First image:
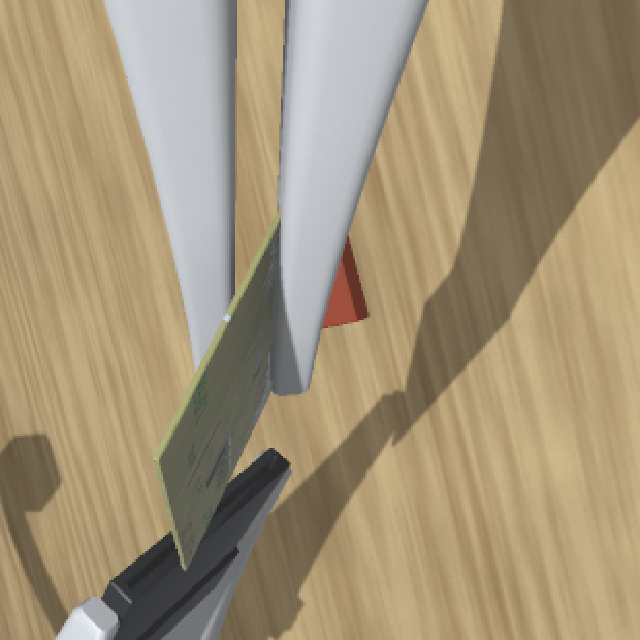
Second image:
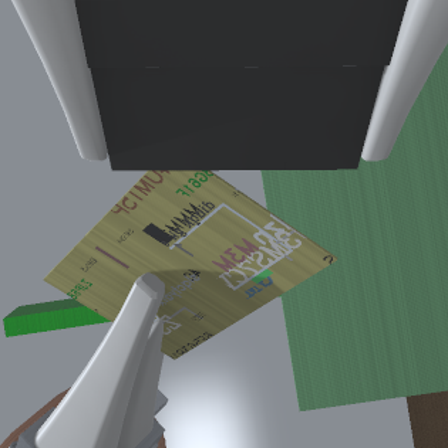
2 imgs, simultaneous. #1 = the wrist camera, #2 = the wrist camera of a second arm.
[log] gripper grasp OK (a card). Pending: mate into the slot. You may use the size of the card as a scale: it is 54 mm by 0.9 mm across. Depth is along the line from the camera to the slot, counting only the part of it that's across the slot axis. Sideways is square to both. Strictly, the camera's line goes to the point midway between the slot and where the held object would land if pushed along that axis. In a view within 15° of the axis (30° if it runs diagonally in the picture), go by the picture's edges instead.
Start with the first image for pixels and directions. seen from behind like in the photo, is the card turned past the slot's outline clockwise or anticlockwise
anticlockwise
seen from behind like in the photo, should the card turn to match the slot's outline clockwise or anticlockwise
clockwise
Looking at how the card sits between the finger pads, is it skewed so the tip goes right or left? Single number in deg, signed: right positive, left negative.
0
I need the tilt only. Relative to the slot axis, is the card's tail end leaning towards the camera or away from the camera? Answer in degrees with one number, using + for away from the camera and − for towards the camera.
-33
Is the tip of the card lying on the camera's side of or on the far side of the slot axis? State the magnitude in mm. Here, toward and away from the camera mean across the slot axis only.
Far side, 6.8 mm
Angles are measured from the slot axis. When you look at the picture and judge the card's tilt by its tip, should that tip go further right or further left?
The tip should go further left.
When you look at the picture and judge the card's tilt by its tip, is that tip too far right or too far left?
The tip is too far right.
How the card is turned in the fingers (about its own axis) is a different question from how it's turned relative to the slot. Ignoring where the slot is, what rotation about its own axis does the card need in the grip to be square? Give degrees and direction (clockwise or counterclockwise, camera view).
26° counterclockwise
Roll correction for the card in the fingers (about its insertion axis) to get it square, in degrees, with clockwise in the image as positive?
-26°
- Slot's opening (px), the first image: x=209, y=516
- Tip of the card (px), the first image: x=240, y=453
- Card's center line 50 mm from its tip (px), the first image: x=244, y=371
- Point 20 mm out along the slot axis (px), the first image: x=244, y=459
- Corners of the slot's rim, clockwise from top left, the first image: x=130, y=580, x=272, y=459, x=276, y=463, x=134, y=584
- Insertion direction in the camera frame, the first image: [-0.34, 0.69, 0.64]
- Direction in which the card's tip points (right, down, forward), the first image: [0.03, 0.37, 0.93]
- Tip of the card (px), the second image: x=257, y=203
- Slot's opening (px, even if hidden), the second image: x=234, y=161
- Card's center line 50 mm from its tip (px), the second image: x=162, y=279
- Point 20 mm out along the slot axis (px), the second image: x=233, y=206
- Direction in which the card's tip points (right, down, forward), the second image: [0.54, -0.54, -0.64]
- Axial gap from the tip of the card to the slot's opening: 14.2 mm
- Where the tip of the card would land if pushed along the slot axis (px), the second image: x=260, y=170
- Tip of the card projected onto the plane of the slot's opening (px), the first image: x=216, y=493
